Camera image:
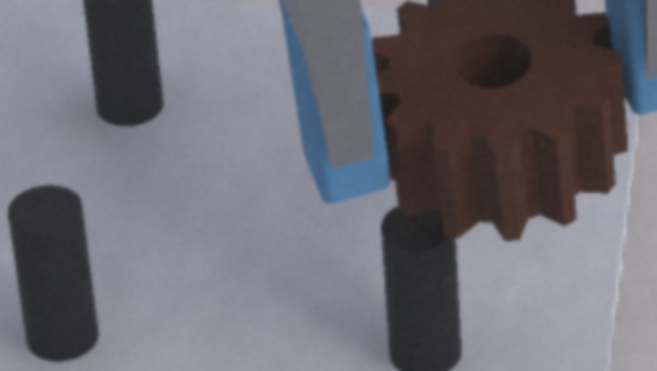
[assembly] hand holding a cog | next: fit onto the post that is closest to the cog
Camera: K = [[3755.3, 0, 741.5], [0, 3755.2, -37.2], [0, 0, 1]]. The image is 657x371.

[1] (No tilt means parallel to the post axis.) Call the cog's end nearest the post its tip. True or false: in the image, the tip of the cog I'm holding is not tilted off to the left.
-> True
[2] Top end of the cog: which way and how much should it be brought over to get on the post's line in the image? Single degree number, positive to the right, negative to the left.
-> 3°
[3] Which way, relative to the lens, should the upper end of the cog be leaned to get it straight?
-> Away from the lens
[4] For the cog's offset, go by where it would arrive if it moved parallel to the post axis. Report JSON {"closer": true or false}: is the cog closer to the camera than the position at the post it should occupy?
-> {"closer": false}
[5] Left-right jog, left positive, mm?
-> 13 mm
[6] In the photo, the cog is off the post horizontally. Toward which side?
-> The right side
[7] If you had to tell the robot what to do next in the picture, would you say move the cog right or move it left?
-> I'd say move it left.
